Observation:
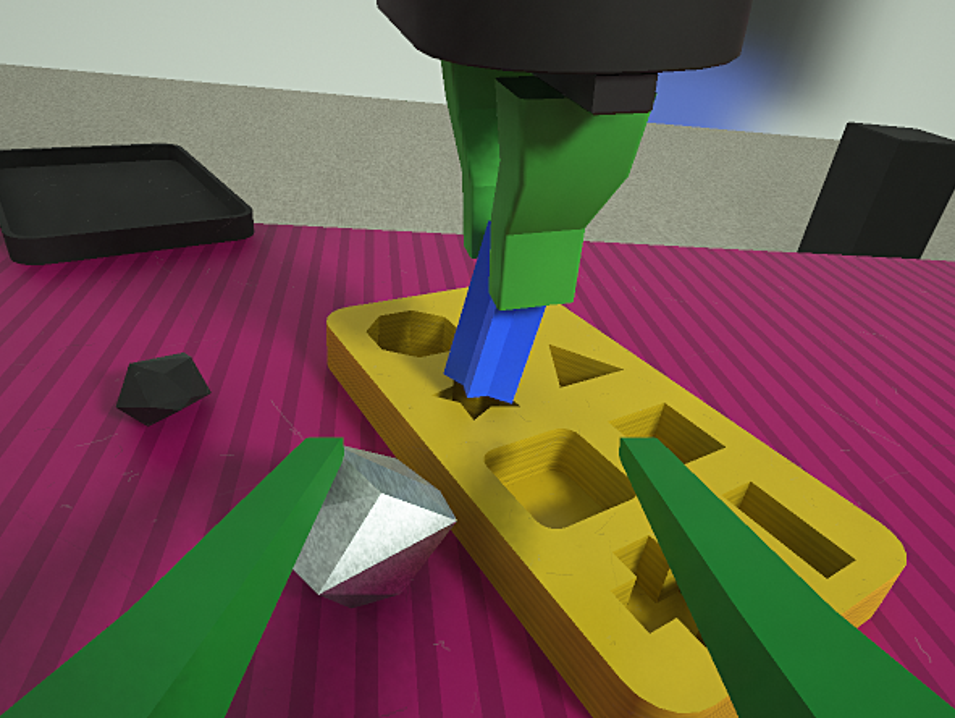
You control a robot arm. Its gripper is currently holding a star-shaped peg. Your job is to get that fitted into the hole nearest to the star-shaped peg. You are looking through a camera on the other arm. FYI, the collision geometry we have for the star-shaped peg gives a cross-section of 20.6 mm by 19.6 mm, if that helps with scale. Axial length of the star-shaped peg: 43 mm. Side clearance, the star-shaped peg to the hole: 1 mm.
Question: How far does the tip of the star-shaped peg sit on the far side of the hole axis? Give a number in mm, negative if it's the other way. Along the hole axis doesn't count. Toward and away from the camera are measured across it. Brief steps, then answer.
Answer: Bottom at (481, 384), hole at (477, 392)
Gap along the axis ≈ 2.5 mm
Pushed straight in, it lands at (480, 392)
Its miss has a component of 1.1 px to the far side
Scale that way ≈ 2.01 px/mm
Offset = 1.1 / 2.01 = 0.5 mm
Final answer: +0.5
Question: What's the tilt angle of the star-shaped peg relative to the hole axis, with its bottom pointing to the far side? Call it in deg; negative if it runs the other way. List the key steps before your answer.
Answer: If it were straight, the star-shaped peg would be seen about 57° from end-on
It's seen about 65° from end-on
Its tail end leans 65 - 57 = 8° to the far side, so its bottom points to the near side
Final answer: -8
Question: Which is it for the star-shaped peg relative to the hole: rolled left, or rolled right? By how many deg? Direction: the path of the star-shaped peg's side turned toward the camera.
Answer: 18 deg left
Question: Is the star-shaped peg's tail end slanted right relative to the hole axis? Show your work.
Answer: Bottom at (481, 384)
20 mm back along its center line: (502, 318)
If it were straight, that would be at (489, 320)
The difference has a component of 12.8 px right
At about 3.85 px/mm, that's 12.8 / 3.85 = 3.3 mm
Its tail end leans asin(3.3 / 20) = 9° that way, so its bottom points left
Final answer: yes
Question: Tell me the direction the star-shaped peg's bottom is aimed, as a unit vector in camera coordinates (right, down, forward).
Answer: [-0.28, 0.87, 0.40]
